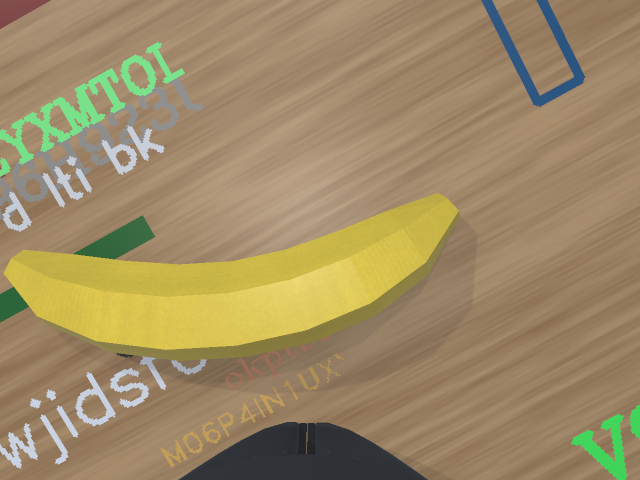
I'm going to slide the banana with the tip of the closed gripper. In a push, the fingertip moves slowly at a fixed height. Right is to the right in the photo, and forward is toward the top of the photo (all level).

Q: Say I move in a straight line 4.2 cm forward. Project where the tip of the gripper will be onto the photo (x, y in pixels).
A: (305, 283)

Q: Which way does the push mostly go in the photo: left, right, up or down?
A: up

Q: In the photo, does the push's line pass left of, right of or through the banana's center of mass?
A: Right of it

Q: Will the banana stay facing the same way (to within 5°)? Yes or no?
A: No
